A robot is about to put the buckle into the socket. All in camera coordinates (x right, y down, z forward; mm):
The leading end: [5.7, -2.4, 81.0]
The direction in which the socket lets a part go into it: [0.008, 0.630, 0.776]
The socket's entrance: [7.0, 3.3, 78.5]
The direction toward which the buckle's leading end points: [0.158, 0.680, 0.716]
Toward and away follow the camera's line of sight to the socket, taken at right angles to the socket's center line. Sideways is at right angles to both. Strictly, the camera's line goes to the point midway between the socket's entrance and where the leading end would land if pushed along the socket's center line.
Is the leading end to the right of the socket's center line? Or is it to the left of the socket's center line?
Left
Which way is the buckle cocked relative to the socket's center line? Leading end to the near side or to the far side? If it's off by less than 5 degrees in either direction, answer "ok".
ok
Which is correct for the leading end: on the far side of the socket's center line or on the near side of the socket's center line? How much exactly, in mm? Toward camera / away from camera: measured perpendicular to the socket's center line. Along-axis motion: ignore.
5.8 mm to the far side
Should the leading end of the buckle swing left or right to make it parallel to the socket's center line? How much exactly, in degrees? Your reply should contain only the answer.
9.1 degrees left
